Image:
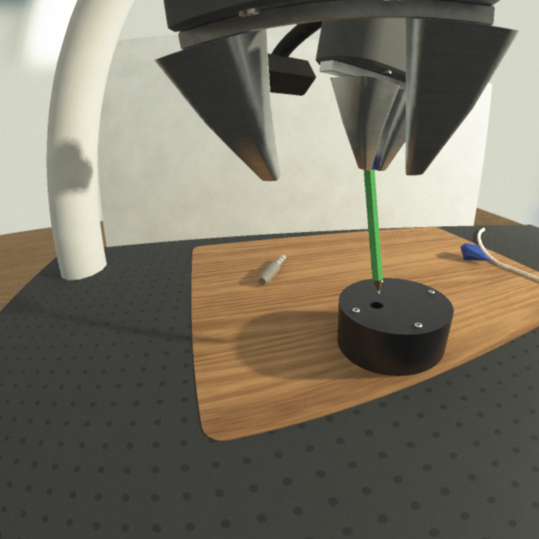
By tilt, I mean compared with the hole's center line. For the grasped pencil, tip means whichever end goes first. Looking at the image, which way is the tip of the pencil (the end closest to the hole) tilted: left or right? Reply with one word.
right

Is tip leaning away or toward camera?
toward
